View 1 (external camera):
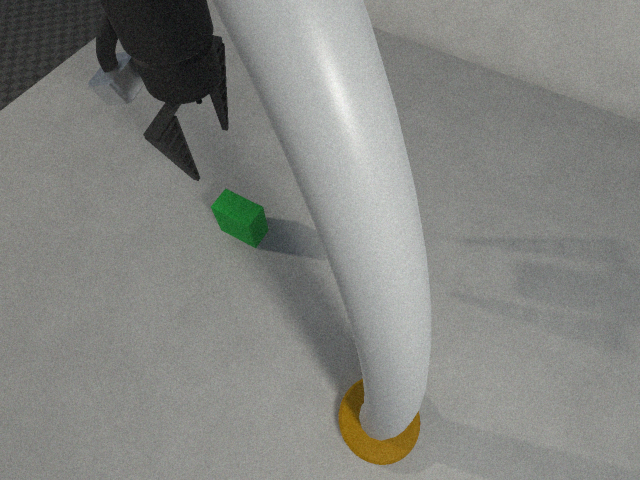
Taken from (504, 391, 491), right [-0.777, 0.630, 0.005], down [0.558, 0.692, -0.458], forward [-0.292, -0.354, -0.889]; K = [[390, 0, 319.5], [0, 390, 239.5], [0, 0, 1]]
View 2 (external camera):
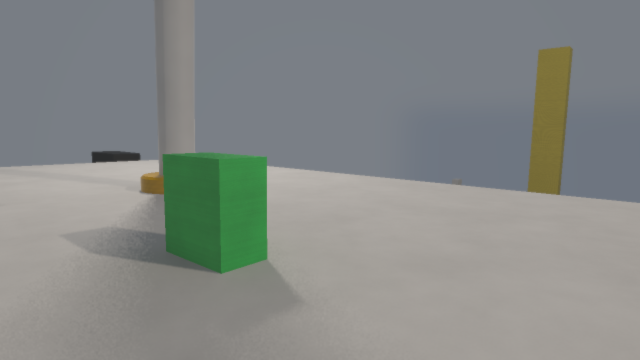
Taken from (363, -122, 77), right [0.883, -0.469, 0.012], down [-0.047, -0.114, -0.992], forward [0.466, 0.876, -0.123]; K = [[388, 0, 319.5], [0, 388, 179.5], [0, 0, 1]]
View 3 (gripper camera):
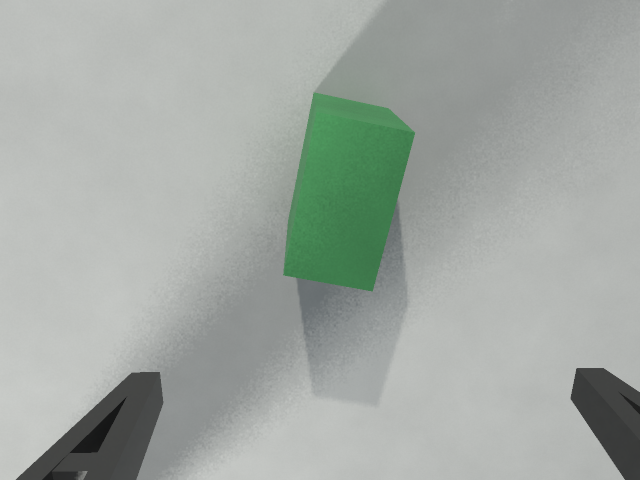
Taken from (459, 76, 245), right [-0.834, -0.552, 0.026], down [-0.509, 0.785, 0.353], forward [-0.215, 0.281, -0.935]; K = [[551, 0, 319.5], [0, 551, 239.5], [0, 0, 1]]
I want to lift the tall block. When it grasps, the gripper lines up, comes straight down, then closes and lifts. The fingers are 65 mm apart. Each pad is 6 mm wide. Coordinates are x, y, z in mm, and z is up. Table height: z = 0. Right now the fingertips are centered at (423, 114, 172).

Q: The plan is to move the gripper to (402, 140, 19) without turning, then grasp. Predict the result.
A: It's held firmly, and lifts cleanly.

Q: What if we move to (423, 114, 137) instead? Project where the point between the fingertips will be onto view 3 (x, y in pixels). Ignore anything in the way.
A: (348, 286)

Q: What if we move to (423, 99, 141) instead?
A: (396, 240)
